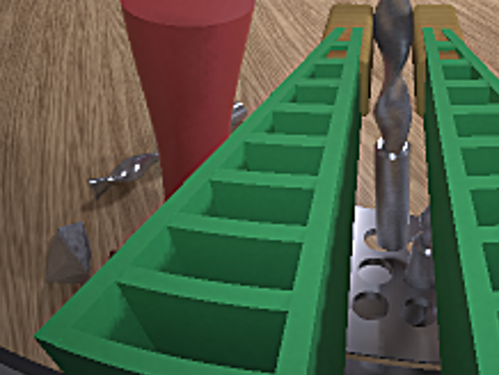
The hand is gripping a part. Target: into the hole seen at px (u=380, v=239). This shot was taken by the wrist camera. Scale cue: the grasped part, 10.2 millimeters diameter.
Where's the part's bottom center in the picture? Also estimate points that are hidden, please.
[392, 241]

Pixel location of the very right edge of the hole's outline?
[396, 242]

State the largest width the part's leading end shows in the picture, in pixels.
26 px

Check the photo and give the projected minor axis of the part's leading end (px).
18 px

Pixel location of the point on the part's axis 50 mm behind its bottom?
[392, 119]

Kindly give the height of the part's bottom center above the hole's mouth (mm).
5.7 mm

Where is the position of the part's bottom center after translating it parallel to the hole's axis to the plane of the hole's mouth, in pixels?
[390, 252]

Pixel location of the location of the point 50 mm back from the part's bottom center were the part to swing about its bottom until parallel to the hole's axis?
[417, 119]

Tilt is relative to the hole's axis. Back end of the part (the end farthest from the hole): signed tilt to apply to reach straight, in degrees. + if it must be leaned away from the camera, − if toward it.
2°

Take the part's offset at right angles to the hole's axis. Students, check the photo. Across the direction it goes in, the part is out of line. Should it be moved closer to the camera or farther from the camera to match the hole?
Farther

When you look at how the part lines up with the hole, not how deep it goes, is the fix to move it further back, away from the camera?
Yes
